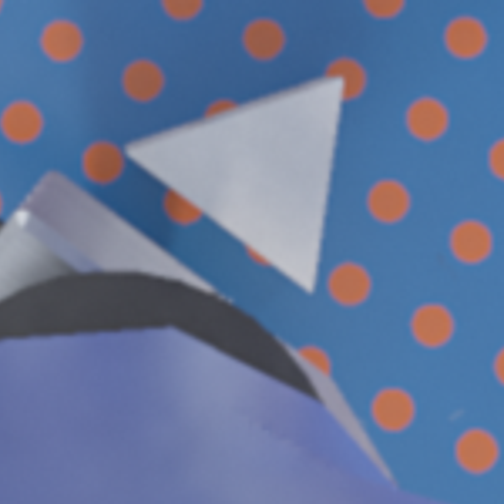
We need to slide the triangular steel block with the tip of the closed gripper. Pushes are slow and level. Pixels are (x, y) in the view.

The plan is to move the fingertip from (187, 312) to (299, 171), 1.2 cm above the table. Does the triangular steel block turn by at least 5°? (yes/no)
yes
